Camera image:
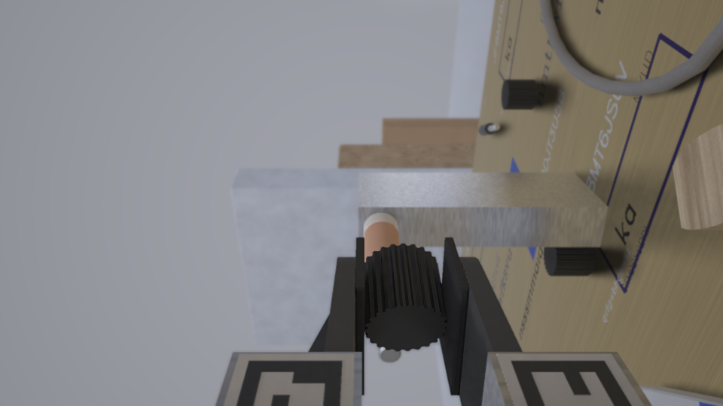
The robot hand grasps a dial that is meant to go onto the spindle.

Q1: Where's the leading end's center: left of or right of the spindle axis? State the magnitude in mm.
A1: 4.0 mm right
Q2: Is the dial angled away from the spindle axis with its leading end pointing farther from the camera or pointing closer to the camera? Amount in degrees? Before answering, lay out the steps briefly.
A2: Leading end at (399, 268)
10 mm back along its center line: (404, 308)
If it were straight, that would be at (403, 295)
The difference has a component of 14.9 px farther from the camera
At about 4.31 px/mm, that's 14.9 / 4.31 = 3.5 mm
Its back end leans asin(3.5 / 10) = 20° that way, so its leading end points closer to the camera
Answer: 20 deg closer
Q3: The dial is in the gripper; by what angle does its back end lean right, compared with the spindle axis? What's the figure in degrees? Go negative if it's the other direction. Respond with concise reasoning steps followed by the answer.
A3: Leading end at (399, 268)
10 mm back along its center line: (404, 308)
If it were straight, that would be at (403, 295)
The difference has a component of 0.0 px left
At about 5.16 px/mm, that's 0.0 / 5.16 = 0.0 mm
Its back end leans asin(0.0 / 10) = 0° that way
Answer: 0
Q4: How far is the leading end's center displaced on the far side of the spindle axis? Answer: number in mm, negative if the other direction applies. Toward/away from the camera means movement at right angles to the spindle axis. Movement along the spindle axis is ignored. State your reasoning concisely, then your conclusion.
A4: Leading end at (399, 268), spindle at (390, 355)
Gap along the axis ≈ 11.7 mm
Pushed straight on, it lands at (396, 242)
Its miss has a component of 112.0 px closer to the camera
Scale that way ≈ 3.48 px/mm
Offset = 112.0 / 3.48 = 32.2 mm
Answer: -32.2
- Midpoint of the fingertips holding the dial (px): (402, 286)
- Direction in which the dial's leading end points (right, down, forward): [-0.03, -0.70, 0.72]
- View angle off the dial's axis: 51 deg
